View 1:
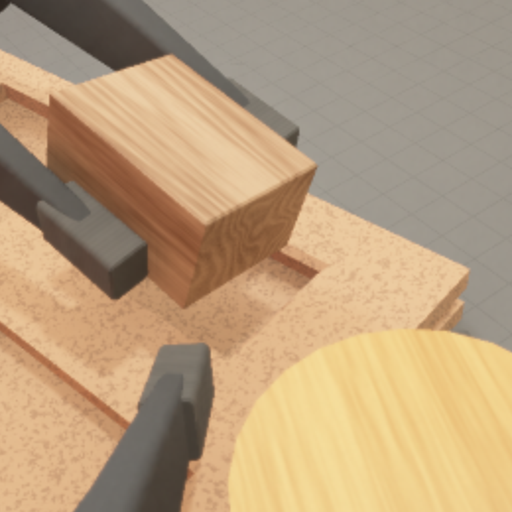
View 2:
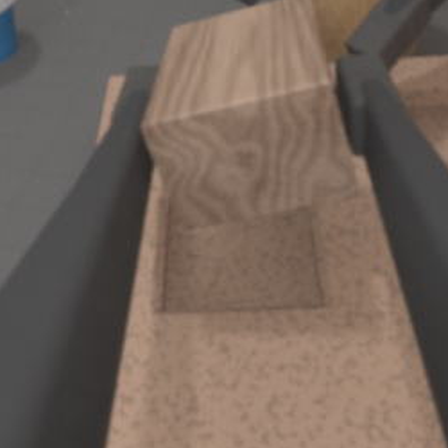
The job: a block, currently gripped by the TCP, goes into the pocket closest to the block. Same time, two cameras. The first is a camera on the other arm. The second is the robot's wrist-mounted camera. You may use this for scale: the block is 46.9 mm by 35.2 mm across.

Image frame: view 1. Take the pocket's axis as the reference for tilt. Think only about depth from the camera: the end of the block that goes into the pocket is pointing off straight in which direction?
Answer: Away from the camera
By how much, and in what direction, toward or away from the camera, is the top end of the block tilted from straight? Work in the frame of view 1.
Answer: 5° toward the camera
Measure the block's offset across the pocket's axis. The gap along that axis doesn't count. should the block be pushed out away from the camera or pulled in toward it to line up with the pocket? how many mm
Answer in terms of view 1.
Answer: pushed out away from the camera, 4.6 mm
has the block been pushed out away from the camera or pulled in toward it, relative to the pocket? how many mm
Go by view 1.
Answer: pulled in toward the camera, 4.6 mm
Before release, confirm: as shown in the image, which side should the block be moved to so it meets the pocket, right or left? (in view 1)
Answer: Right
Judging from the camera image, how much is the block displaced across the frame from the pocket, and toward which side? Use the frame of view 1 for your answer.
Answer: 6.7 mm toward the left
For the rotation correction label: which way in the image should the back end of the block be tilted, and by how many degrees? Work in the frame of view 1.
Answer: Left, 19°
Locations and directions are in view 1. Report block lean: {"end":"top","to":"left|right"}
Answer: {"end":"top","to":"right"}
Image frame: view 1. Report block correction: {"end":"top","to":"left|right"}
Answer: {"end":"top","to":"left"}
